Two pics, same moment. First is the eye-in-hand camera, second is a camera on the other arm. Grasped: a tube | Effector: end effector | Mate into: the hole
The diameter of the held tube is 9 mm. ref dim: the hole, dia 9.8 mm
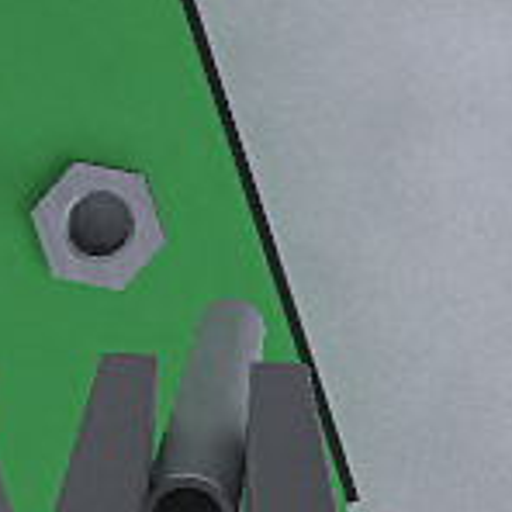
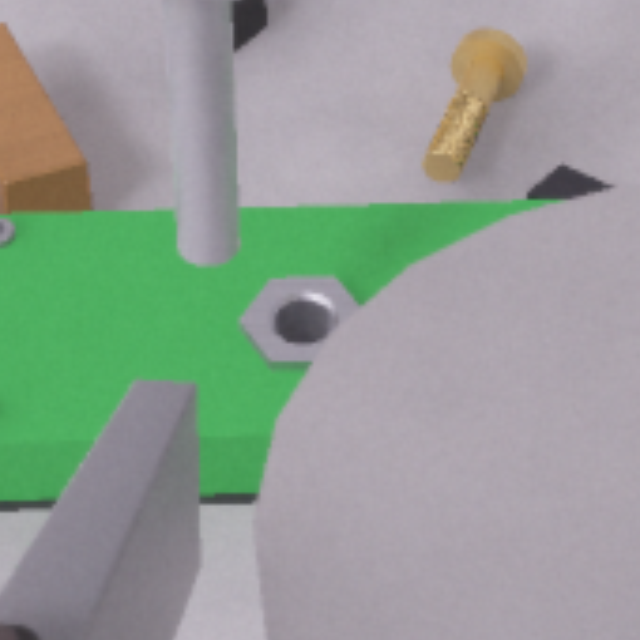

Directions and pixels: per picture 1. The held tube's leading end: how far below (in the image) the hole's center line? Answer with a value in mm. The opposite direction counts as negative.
7.0
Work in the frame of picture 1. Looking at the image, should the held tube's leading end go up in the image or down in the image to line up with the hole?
up
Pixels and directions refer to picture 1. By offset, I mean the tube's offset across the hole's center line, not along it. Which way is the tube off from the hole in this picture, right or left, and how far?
Right, 20.2 mm
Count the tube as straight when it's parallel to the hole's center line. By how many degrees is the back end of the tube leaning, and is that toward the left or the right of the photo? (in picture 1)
3°, toward the left.
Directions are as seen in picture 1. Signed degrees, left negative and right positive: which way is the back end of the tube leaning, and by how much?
-3°
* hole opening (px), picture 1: [98, 226]
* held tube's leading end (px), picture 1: [230, 330]
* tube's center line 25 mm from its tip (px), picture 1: [218, 381]
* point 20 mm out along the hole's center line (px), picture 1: [87, 252]
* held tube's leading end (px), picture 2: [208, 244]
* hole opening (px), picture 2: [303, 318]
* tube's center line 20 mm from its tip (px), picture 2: [203, 138]
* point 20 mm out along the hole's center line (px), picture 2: [301, 232]
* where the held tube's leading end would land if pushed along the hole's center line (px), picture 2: [221, 400]
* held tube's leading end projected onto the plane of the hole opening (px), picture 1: [229, 274]
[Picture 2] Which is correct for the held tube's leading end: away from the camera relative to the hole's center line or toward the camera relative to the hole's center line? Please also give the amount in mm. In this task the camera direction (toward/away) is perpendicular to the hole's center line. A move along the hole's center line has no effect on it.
16.3 mm toward
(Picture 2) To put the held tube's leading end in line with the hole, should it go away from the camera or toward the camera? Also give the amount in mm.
16.3 mm away
